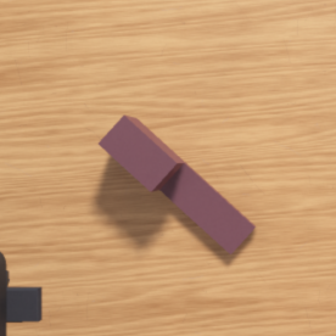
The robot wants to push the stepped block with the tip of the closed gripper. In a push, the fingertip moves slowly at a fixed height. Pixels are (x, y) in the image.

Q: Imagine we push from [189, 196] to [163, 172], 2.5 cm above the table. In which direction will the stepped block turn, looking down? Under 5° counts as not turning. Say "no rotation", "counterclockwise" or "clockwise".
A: no rotation
